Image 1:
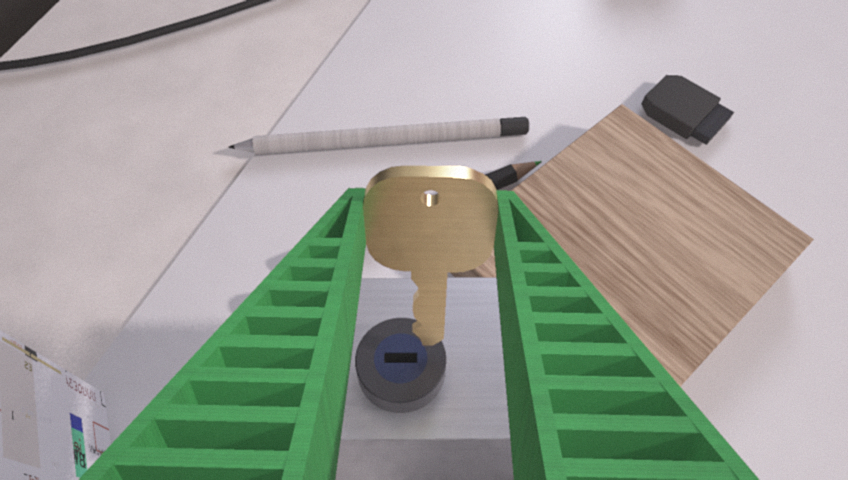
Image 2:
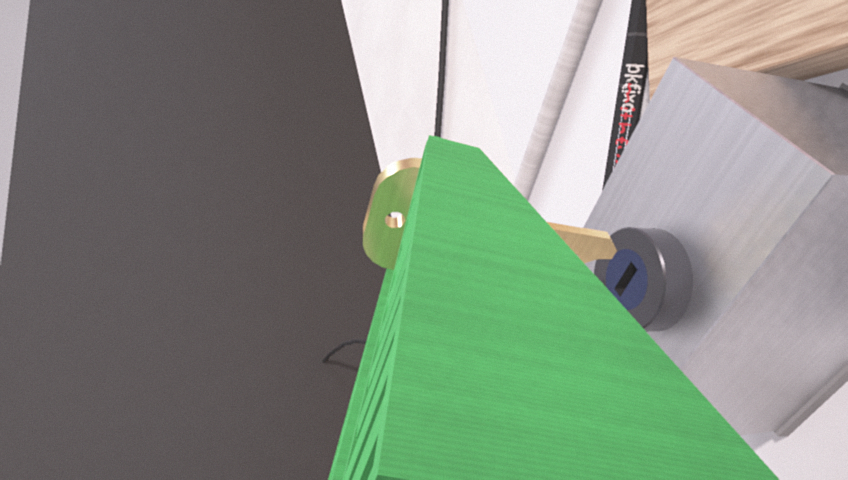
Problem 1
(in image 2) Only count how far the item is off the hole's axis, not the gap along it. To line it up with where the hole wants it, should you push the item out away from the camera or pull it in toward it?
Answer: Push out

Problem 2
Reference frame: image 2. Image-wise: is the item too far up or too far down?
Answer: Too far up

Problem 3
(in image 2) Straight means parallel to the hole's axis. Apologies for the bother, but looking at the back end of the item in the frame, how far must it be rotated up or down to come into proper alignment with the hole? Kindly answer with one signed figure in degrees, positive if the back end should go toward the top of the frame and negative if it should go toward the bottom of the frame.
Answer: -7.2°

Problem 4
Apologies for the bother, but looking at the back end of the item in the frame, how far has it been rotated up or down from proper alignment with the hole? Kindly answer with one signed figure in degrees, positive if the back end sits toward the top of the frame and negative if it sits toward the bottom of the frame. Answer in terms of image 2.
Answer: +7.2°

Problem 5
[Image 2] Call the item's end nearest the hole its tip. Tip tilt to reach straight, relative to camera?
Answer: 7.8° away from the camera.

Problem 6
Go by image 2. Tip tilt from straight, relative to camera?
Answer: 7.8° toward the camera.

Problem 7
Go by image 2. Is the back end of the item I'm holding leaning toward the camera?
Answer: No.
